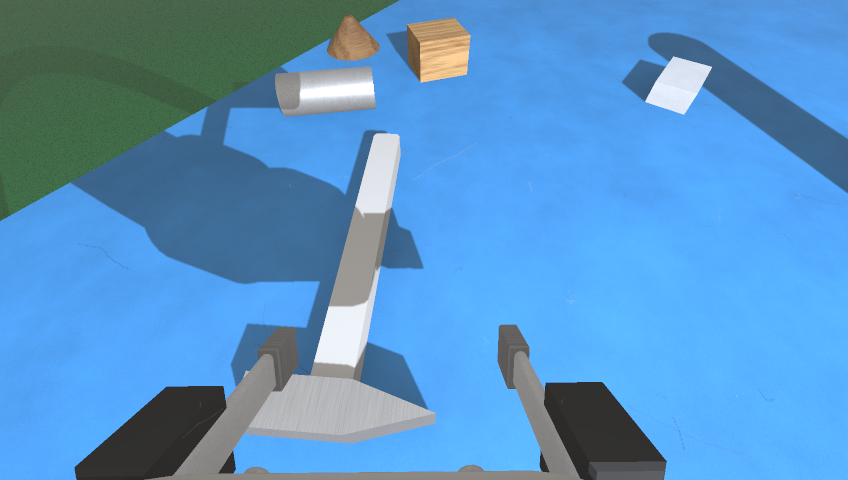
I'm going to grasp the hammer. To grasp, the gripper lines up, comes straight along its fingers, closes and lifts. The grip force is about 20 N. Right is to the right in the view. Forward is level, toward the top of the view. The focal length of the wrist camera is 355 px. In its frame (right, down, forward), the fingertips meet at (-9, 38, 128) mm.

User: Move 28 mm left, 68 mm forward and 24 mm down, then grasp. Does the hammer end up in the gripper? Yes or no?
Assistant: No
